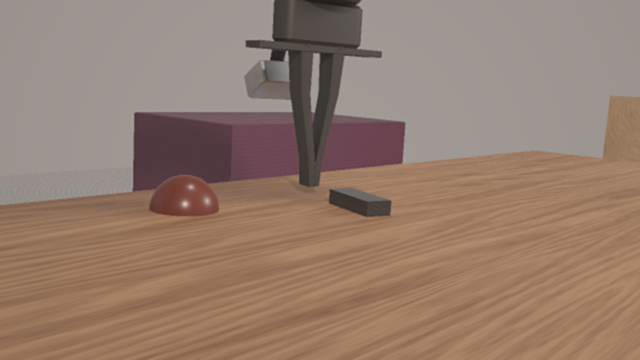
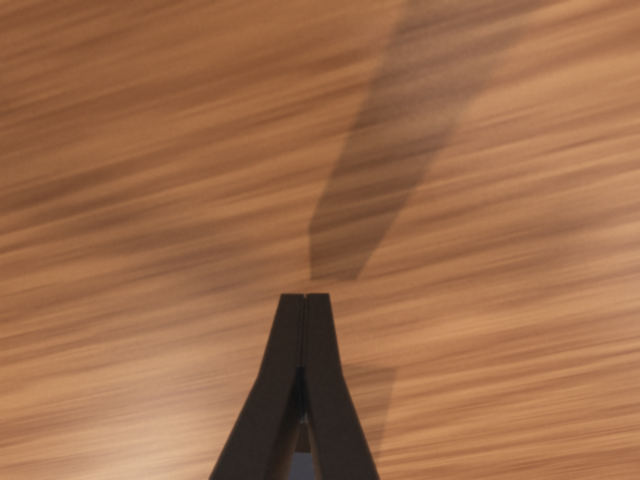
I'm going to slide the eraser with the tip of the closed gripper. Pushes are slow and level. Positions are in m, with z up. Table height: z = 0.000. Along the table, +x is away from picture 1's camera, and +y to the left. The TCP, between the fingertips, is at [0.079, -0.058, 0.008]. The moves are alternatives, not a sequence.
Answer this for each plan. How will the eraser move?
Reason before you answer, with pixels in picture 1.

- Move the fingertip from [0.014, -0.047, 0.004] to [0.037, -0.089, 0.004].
Center of mass: [359, 201]
Path: [292, 202] to [344, 199]
Looking along the push, its line passes 0.020 m left of the center of mass.
Pushing on the left turns it clockwise.
Answer: It slides, and turns clockwise by about 25° (seen from above).

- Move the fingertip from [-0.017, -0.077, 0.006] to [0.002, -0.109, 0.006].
Center of mass: [359, 201]
Path: [331, 209] to [372, 207]
Looking along the push, its line passes 0.021 m right of the center of mass.
Pushing on the right turns it counterclockwise.
Answer: It slides, and turns counterclockwise by about 25° (seen from above).

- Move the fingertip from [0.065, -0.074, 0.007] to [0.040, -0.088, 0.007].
Center of mass: [359, 201]
Path: [326, 189] to [344, 195]
The line of the push goes through the center of mass.
That leaves almost no lever to turn it.
Answer: It slides along with almost no turn.
